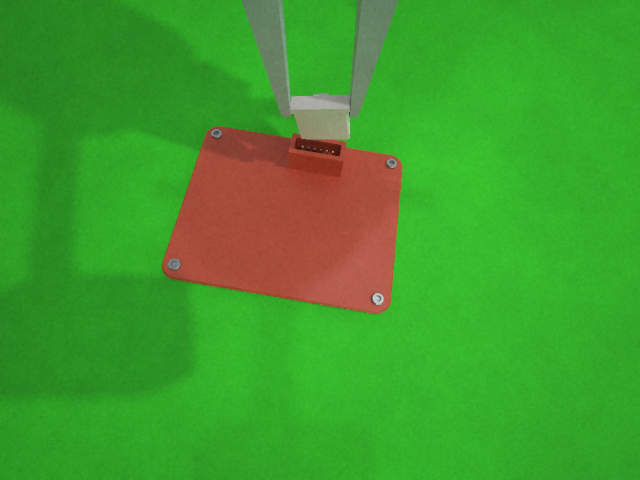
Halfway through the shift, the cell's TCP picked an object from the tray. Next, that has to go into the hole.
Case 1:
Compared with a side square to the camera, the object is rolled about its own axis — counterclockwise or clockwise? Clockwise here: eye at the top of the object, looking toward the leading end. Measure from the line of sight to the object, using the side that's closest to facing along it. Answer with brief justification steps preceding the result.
Across its leading end, its midline runs from (302, 134) to (349, 134)
Square to the camera, that would run from (302, 139) to (349, 128)
So it's rolled about 15° clockwise
Answer: clockwise
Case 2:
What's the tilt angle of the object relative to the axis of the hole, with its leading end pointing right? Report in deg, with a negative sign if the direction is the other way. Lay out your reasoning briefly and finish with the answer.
Leading end at (325, 134)
10 mm back along its center line: (322, 115)
If it were straight, that would be at (327, 115)
The difference has a component of 5.7 px left
At about 2.92 px/mm, that's 5.7 / 2.92 = 2.0 mm
Its top leans asin(2.0 / 10) = 12° that way, so its leading end points right
Answer: 12
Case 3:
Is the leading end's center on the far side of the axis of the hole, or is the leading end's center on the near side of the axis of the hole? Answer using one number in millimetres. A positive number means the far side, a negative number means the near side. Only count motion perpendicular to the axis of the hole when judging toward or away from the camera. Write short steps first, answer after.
Leading end at (325, 134), hole at (317, 146)
Gap along the axis ≈ 8.6 mm
Pushed straight in, it lands at (324, 148)
Its miss has a component of 0.6 px to the near side
Scale that way ≈ 2.13 px/mm
Offset = 0.6 / 2.13 = 0.3 mm
Answer: -0.3
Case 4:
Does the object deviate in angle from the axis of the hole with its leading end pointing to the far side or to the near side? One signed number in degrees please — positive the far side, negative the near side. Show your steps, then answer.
Leading end at (325, 134)
10 mm back along its center line: (322, 115)
If it were straight, that would be at (327, 115)
The difference has a component of 0.1 px to the far side
At about 2.39 px/mm, that's 0.1 / 2.39 = 0.0 mm
Its top leans asin(0.0 / 10) = 0° that way
Answer: 0
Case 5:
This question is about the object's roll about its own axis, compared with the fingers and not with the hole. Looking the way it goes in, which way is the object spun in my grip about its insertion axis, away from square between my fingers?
Clockwise
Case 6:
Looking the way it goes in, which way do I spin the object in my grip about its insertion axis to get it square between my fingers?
Counterclockwise
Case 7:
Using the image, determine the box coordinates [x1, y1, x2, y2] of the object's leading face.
[301, 128, 350, 139]
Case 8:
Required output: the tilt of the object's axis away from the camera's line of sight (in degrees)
39°
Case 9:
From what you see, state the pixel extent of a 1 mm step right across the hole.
2.5
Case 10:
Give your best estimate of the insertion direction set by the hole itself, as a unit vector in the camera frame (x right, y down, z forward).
[-0.05, 0.31, 0.95]
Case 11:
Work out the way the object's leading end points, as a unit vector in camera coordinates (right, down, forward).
[0.15, 0.33, 0.93]
